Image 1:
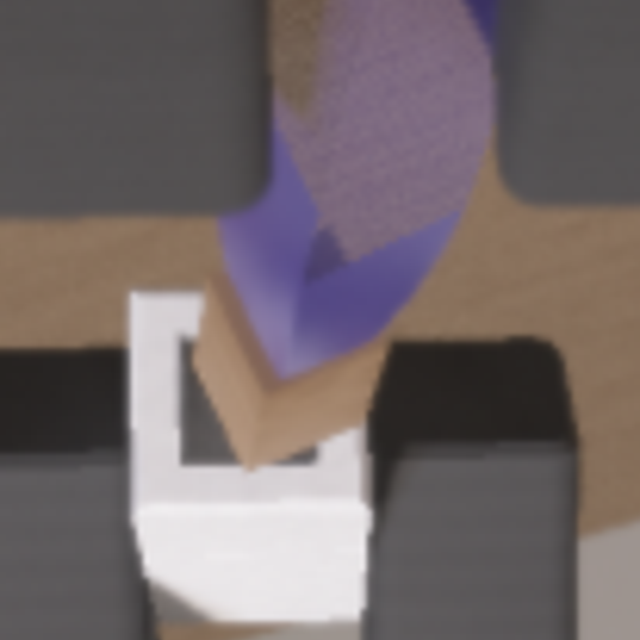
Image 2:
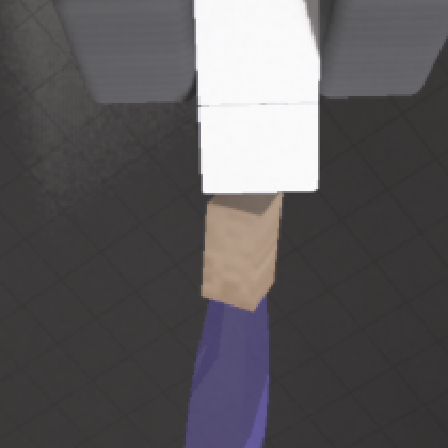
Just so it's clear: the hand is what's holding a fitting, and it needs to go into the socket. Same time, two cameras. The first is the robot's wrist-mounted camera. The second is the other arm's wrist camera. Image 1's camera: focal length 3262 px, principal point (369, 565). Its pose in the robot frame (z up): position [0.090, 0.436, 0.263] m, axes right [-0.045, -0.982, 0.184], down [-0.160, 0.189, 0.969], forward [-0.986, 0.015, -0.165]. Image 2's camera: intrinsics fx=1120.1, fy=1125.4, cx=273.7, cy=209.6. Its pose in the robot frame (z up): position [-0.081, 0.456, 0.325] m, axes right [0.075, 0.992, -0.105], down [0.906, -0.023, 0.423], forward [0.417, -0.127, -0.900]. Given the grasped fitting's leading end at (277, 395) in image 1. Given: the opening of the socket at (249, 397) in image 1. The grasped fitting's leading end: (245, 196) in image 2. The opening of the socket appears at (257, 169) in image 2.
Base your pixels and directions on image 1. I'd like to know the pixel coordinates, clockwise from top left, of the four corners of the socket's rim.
(177, 330), (318, 327), (321, 464), (179, 467)
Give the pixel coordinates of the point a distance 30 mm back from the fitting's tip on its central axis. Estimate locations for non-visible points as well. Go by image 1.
(349, 96)
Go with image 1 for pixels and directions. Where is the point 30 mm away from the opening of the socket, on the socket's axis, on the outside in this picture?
(232, 160)
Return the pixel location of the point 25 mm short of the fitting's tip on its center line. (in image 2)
(228, 410)
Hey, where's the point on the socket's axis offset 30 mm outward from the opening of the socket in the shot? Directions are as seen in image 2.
(262, 437)
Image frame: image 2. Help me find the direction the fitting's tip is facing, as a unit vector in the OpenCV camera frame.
[0.08, -0.86, -0.51]
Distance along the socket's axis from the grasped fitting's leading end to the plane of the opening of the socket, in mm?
2.4 mm
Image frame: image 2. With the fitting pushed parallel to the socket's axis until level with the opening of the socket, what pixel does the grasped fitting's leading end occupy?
(245, 172)
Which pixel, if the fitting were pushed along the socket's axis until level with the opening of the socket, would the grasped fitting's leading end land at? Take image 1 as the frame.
(277, 410)
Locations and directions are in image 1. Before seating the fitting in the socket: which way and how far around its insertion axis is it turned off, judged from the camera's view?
counterclockwise 24°
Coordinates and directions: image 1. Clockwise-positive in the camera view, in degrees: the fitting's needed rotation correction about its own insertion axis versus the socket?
24°
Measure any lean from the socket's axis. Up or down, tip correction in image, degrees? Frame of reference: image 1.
Up 4°
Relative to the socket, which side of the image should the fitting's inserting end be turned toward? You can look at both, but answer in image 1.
Right
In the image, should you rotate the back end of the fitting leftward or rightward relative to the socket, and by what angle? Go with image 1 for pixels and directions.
Leftward, 5°
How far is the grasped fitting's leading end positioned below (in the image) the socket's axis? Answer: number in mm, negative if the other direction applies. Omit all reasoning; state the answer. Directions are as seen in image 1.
0.6
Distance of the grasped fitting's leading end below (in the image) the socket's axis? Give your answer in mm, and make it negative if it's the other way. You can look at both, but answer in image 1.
0.6
